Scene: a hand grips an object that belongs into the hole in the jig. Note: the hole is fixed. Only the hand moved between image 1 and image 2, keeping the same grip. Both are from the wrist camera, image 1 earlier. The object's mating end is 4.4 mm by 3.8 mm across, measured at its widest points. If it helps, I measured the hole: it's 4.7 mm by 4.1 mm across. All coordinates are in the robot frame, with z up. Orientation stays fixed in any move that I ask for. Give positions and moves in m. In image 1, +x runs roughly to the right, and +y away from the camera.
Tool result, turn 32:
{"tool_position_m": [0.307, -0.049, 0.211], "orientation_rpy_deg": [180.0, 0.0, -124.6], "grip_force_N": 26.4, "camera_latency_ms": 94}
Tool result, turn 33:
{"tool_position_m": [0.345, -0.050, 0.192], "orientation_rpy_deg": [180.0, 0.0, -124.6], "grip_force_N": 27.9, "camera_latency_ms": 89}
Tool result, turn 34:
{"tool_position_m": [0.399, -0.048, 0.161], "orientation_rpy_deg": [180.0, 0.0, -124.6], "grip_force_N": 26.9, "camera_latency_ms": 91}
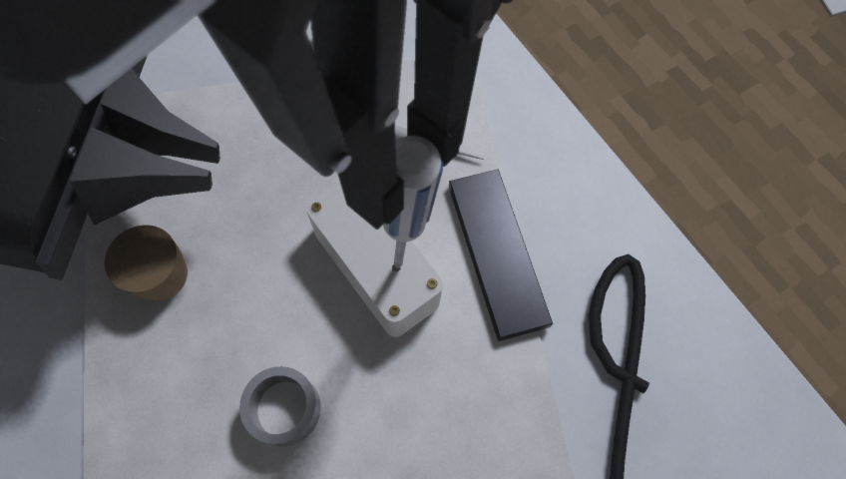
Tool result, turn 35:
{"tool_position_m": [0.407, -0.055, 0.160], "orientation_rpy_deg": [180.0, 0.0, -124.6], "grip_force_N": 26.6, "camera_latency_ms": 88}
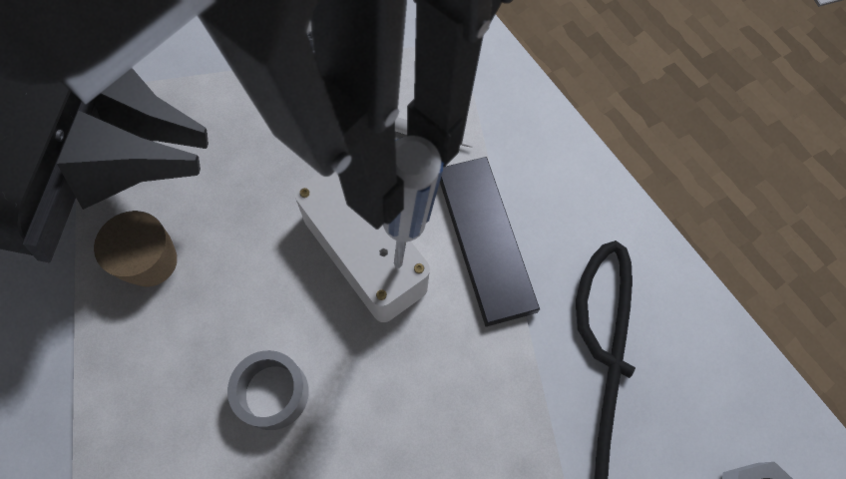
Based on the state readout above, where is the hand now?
[0.407, -0.055, 0.160]
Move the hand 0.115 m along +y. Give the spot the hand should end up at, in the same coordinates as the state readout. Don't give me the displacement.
[0.407, 0.060, 0.160]
